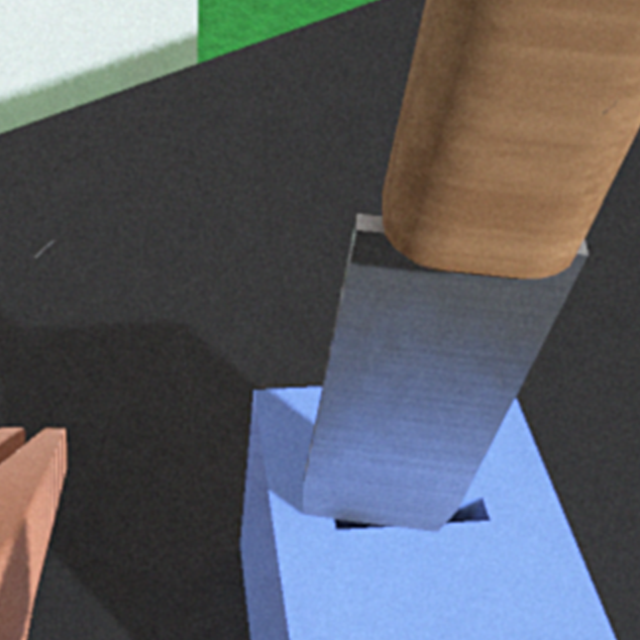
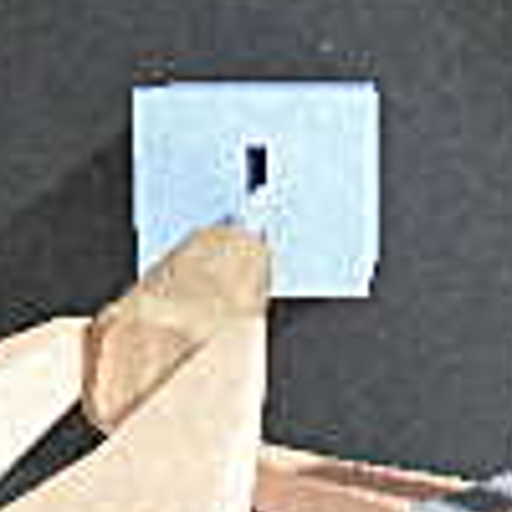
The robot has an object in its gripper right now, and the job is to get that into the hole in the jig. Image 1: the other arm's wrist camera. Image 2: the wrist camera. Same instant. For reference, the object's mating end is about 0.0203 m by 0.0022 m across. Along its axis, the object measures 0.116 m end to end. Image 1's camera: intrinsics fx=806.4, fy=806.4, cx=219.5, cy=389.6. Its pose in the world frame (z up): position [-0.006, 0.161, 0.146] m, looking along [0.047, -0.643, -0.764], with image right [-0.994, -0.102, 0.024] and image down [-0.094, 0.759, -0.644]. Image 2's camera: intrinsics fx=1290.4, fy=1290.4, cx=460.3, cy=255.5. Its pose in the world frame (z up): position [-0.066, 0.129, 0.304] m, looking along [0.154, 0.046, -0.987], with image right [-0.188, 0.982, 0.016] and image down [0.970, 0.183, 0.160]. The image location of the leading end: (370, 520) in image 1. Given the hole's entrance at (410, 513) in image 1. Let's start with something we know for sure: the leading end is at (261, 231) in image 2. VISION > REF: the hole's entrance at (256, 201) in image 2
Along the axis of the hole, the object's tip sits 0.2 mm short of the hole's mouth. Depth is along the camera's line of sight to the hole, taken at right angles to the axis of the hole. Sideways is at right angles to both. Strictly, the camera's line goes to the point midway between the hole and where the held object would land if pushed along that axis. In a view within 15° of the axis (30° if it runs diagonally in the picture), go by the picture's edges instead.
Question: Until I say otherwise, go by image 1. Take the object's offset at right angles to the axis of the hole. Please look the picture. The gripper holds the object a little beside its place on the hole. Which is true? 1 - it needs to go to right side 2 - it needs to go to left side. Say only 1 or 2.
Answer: 1

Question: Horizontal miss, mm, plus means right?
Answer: -5 mm

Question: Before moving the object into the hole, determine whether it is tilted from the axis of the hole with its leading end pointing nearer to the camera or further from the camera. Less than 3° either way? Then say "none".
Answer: none

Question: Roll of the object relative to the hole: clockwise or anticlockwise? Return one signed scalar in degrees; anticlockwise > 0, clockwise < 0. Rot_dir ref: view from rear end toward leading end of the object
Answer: -12.3

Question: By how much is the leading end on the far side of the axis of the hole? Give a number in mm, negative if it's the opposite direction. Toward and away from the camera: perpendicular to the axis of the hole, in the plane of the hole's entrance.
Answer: -4

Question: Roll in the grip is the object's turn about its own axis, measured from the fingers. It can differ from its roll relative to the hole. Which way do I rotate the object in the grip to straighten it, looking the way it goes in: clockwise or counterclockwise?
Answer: counterclockwise

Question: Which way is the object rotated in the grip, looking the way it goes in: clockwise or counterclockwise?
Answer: clockwise

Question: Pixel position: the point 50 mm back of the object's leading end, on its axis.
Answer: (466, 246)

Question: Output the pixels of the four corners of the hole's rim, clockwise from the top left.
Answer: (331, 506), (482, 497), (490, 521), (335, 530)

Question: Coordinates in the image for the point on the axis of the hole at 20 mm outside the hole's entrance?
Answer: (444, 426)

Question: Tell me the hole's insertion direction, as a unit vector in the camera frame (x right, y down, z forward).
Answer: [-0.02, 0.64, 0.76]

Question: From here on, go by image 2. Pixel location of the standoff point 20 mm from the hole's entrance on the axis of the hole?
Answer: (241, 214)

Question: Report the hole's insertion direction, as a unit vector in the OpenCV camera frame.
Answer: [-0.02, -0.16, 0.99]

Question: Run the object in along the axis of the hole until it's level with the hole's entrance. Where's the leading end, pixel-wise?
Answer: (261, 231)

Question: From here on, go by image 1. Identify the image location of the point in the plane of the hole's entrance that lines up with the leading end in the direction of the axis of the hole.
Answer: (370, 521)

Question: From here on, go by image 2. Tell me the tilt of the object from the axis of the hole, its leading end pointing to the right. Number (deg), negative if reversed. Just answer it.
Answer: -1.6

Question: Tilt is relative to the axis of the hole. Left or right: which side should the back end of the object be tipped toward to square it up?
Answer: Left
